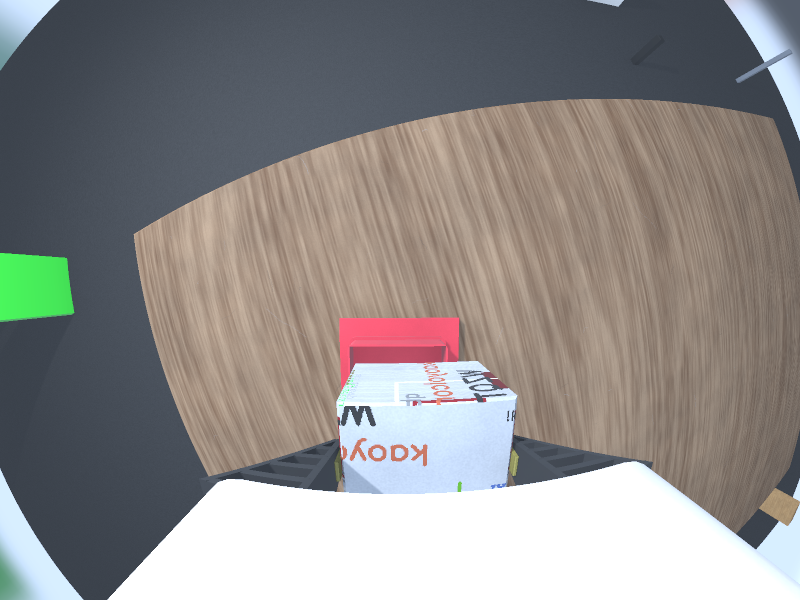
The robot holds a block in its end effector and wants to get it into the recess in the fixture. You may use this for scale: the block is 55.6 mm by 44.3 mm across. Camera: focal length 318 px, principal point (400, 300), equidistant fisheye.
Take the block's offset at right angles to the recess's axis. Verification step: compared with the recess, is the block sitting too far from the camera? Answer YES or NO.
NO

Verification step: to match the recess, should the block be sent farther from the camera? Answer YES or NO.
YES

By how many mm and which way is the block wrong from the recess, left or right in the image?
9 mm right

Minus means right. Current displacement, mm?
-9 mm

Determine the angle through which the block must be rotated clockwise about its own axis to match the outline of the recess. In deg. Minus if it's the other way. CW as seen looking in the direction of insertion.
0

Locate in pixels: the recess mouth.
(398, 384)

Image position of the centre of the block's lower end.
(417, 407)

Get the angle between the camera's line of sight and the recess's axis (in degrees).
17°

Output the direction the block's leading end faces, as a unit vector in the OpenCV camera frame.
[-0.02, -0.04, 1.00]

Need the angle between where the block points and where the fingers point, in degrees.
2°

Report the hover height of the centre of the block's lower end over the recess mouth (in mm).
53 mm

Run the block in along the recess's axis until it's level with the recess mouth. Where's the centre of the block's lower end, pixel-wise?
(411, 377)

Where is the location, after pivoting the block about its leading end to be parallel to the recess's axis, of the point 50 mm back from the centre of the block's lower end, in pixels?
(428, 462)
